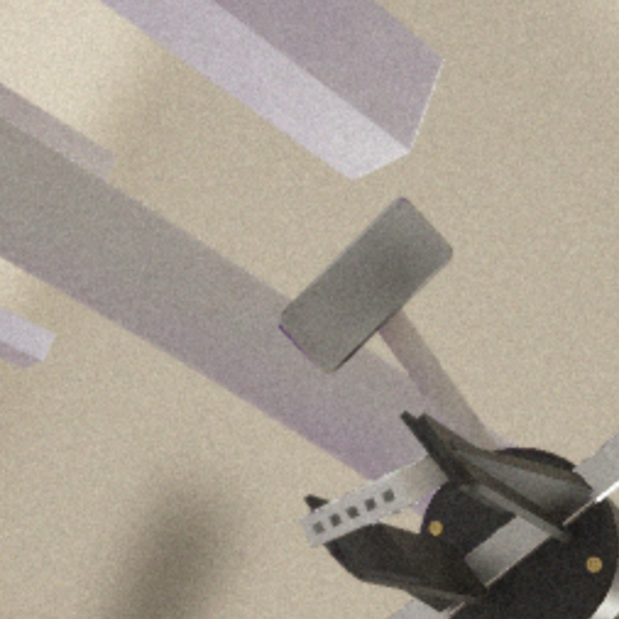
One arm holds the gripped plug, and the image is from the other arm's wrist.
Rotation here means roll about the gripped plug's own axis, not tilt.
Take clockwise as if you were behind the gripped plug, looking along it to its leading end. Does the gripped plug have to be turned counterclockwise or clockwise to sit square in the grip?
clockwise
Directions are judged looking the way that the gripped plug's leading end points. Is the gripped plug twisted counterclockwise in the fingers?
yes
